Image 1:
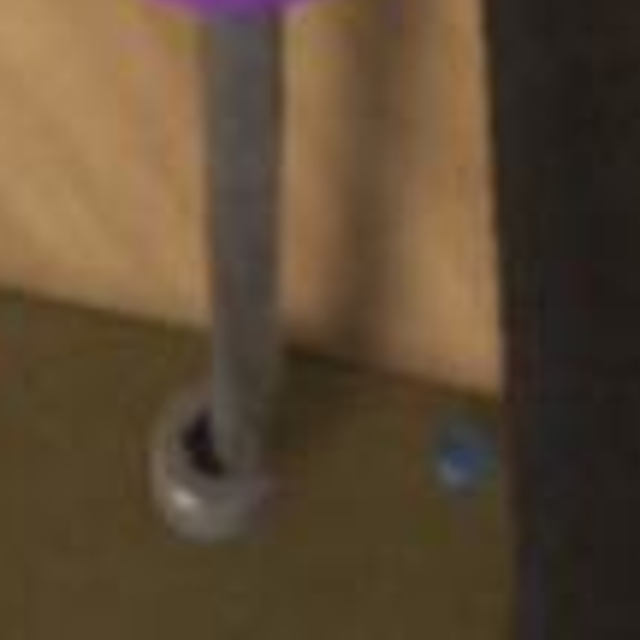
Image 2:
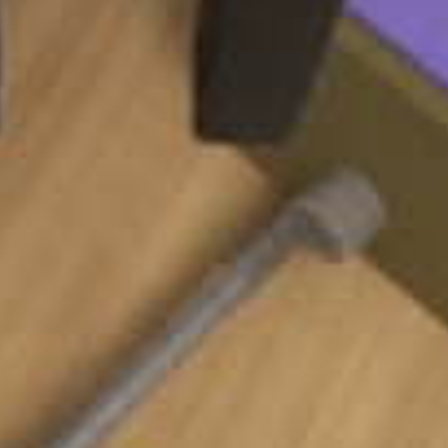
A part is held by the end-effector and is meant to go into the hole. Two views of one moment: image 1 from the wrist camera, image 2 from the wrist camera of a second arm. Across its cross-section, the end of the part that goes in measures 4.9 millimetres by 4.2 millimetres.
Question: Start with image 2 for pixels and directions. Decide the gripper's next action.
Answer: Swing the part's tail end 3.0 degrees toward the top of the picture, pivoting on its leading end. Turn it 5.3 degrees clockwise, as seen from its tail end. Shift the part 2.4 mm toward the bottom of the picture. Then slide it straight in.
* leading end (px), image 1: (248, 451)
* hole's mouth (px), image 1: (216, 443)
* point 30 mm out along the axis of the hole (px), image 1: (234, 289)
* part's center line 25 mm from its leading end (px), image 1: (245, 322)
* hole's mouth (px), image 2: (314, 234)
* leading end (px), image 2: (292, 226)
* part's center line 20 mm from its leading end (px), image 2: (179, 339)
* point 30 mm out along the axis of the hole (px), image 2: (131, 398)
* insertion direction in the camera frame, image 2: [0.71, -0.62, 0.33]
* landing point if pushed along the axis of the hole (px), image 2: (300, 219)
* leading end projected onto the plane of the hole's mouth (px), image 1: (247, 457)
